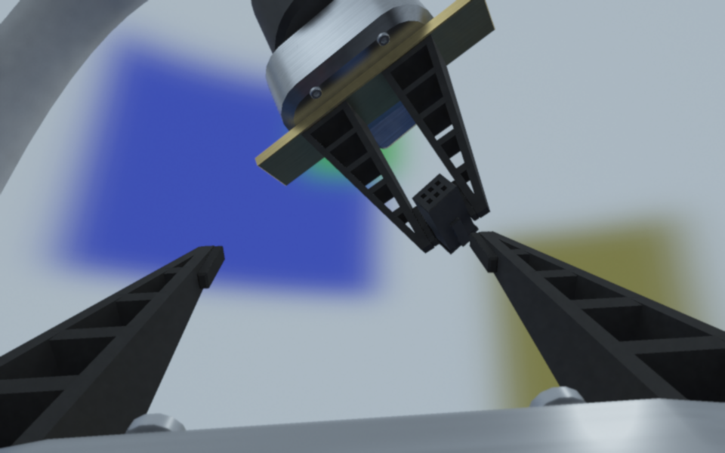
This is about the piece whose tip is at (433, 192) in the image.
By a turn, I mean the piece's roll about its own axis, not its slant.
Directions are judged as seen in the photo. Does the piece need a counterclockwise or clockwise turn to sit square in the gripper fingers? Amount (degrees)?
clockwise, 15°
